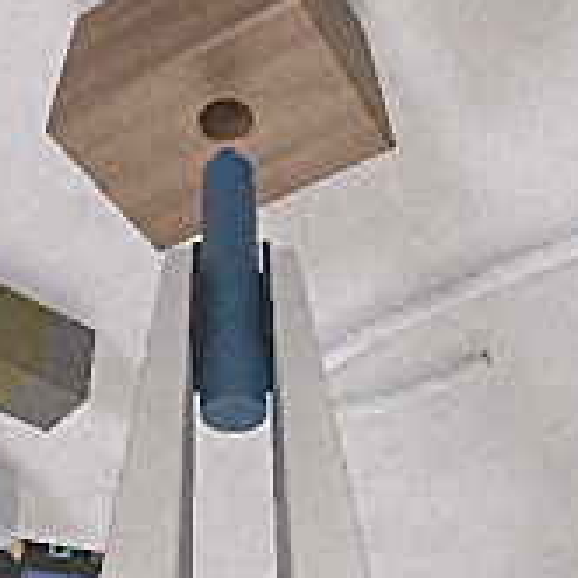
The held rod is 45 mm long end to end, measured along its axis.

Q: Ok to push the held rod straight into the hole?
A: Yes. It's lined up and straight, so slide it straight in.
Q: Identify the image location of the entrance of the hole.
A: (226, 122)
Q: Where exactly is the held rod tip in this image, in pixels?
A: (227, 155)
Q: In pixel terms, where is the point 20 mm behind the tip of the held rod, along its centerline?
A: (230, 250)
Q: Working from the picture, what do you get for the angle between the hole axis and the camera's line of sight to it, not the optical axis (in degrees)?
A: 36°
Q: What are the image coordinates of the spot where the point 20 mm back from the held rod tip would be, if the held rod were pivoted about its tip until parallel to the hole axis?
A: (229, 250)
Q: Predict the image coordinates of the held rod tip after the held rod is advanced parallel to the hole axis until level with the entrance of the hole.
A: (227, 121)
